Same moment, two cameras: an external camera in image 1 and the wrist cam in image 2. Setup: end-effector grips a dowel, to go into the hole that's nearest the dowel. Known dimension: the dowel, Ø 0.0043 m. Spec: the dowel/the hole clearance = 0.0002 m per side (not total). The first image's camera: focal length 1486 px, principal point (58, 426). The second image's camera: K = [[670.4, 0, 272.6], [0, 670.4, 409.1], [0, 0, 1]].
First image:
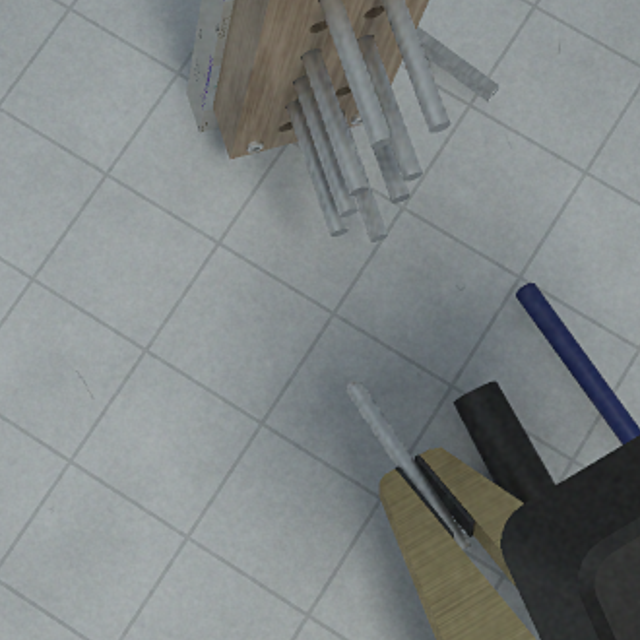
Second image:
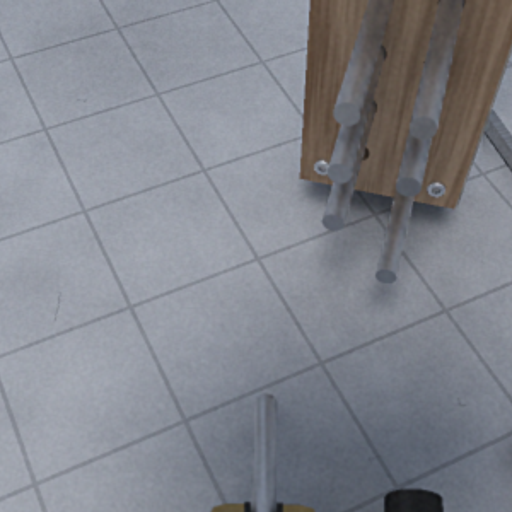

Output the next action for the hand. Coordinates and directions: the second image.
Swing the dowel's back end 13° left and 7° farther from the camera, pivoting on its tip. Shift the dowel 0.44 cm right and 0.32 cm closer to the camera. Then slide it straight in.
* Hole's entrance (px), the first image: (287, 126)
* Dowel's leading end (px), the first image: (350, 382)
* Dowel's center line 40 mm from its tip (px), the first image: (448, 528)
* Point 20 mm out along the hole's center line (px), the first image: (313, 202)
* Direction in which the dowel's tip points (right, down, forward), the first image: [-0.49, -0.82, 0.29]
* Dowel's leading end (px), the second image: (266, 395)
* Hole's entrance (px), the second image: (359, 152)
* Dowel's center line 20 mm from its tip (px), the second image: (264, 493)
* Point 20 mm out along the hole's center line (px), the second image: (340, 218)
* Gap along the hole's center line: 6.37 cm
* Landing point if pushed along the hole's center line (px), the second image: (337, 158)
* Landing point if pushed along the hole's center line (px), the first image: (267, 136)
